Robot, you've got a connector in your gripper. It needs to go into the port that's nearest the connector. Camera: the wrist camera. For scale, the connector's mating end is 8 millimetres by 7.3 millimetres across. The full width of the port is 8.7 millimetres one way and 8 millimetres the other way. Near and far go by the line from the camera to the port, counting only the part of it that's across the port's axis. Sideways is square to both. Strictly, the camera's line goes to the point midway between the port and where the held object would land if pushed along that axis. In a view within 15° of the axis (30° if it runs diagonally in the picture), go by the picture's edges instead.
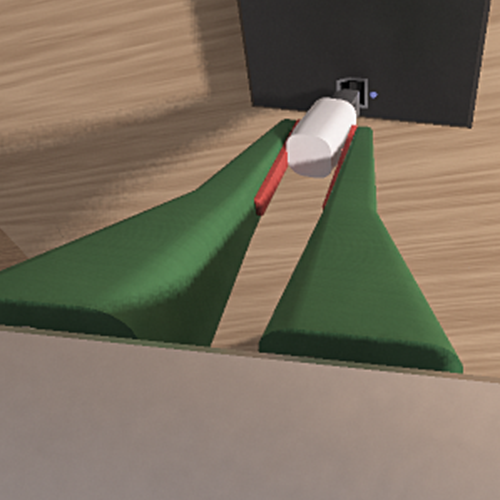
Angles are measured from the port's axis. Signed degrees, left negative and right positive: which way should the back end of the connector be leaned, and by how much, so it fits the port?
+7°
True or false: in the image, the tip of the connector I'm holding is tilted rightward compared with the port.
True
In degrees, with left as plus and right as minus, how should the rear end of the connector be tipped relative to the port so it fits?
-7°
